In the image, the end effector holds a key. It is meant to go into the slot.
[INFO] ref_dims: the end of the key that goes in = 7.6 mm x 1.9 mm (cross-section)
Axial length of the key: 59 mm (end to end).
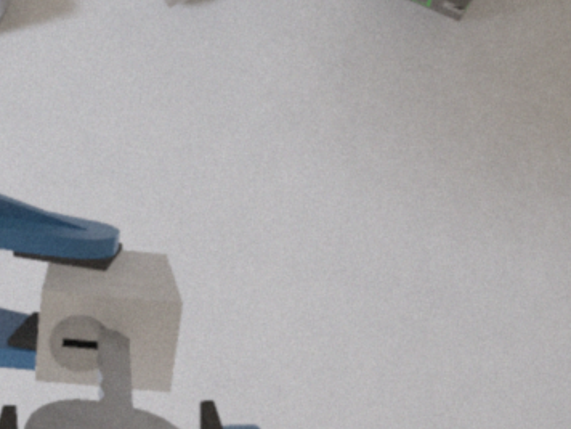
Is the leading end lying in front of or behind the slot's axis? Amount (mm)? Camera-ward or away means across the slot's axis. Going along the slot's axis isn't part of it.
In front, 2.9 mm

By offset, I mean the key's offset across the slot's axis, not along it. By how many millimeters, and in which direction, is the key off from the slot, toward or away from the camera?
2.9 mm toward the camera

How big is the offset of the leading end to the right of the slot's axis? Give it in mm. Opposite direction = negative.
6.7

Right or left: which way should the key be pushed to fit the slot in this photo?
It should be pushed to the left.

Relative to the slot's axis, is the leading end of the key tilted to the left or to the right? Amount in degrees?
Right, 1 deg

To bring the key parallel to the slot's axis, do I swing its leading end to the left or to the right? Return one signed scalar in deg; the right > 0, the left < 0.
-1

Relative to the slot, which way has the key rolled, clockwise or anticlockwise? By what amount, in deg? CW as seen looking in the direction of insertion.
Clockwise, 5 deg

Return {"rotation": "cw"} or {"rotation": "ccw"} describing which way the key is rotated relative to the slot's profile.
{"rotation": "cw"}

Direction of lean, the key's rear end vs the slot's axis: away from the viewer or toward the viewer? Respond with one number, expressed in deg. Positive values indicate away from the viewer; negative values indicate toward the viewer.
2

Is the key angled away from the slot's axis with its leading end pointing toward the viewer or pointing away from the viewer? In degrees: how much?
Toward, 2 deg
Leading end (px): (111, 333)
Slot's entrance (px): (80, 343)
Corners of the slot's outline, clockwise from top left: (62, 337), (98, 341), (97, 350), (61, 346)
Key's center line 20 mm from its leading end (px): (110, 378)
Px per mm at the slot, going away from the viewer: 4.2
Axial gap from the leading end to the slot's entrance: 0.7 mm
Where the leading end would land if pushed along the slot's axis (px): (111, 332)
